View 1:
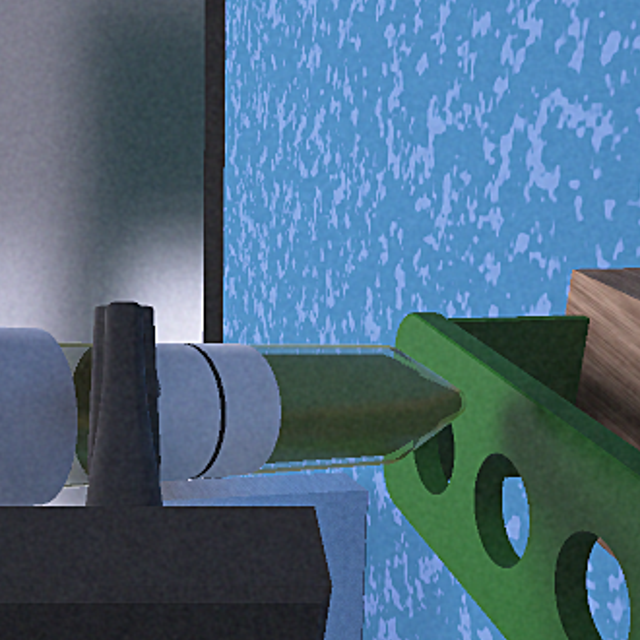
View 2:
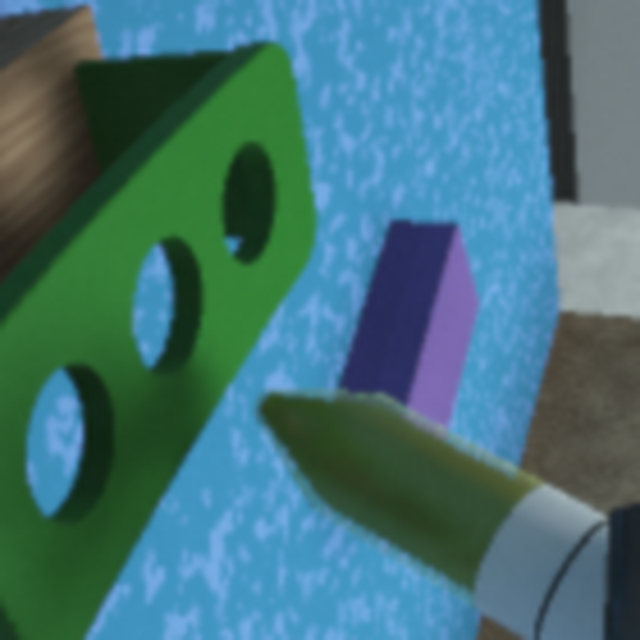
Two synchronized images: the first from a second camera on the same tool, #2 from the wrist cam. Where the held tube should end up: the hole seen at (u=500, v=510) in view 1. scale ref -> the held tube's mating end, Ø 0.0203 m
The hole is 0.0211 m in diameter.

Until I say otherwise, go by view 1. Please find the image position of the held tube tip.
(455, 402)

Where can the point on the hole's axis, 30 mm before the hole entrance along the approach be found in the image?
(342, 518)

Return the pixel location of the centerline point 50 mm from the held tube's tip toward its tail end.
(231, 409)

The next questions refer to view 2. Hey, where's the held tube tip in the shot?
(264, 403)

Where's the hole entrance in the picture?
(170, 306)

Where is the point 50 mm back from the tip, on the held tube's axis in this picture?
(523, 553)

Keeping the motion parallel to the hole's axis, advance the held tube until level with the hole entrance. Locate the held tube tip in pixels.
(209, 399)

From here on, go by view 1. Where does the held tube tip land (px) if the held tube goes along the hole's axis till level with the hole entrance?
(507, 400)

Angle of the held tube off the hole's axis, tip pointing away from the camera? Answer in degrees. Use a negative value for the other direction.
24

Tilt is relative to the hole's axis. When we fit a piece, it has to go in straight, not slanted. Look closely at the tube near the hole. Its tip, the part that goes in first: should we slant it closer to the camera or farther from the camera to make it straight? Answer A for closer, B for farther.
A

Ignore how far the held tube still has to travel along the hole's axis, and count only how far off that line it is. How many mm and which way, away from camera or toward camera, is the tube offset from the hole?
5.8 mm toward the camera.

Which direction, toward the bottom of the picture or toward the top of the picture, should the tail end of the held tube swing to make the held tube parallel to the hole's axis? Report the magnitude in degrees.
up, 1 degree
